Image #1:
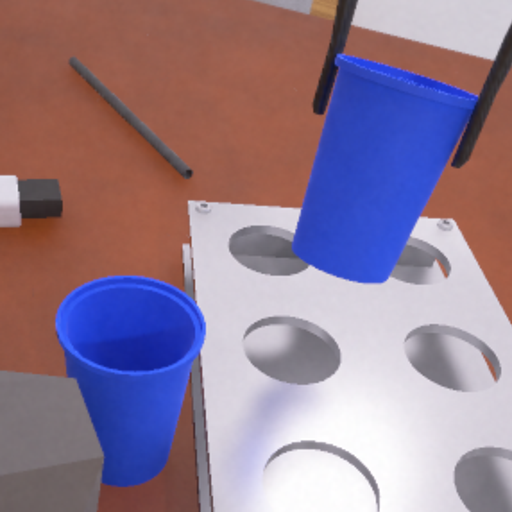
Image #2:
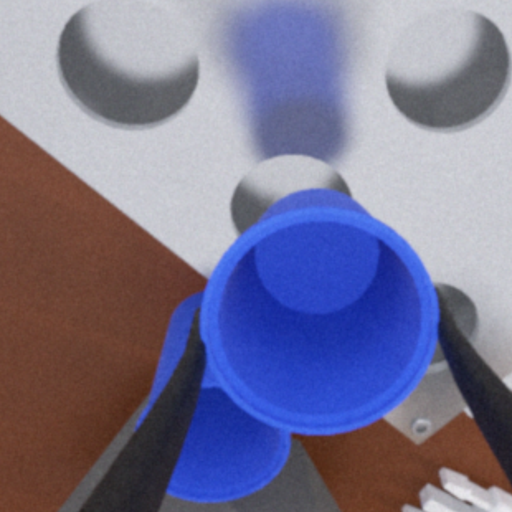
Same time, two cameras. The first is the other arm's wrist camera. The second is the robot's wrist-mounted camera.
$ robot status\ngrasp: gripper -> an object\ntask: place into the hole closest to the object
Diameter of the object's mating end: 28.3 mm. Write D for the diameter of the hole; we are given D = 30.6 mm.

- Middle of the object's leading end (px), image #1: [339, 260]
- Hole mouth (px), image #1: [291, 348]
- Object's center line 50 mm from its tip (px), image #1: [409, 78]
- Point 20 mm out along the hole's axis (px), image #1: [306, 298]
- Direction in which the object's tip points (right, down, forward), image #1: [-0.26, 0.85, 0.46]
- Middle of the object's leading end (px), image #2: [317, 253]
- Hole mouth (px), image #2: [292, 211]
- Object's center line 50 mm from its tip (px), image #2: [321, 323]
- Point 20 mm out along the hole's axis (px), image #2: [296, 251]
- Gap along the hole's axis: 33 mm
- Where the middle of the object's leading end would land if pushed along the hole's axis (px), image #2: [308, 188]
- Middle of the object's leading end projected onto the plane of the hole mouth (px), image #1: [313, 345]

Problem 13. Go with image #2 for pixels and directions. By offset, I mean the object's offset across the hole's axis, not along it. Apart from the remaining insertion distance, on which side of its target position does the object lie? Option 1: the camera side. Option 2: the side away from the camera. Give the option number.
1

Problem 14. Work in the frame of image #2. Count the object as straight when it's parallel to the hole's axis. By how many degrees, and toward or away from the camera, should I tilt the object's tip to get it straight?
17 degrees, toward the camera.

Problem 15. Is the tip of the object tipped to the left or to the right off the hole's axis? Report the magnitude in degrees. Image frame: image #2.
Right, 1 degree

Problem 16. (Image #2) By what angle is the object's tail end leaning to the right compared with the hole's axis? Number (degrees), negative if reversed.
-1
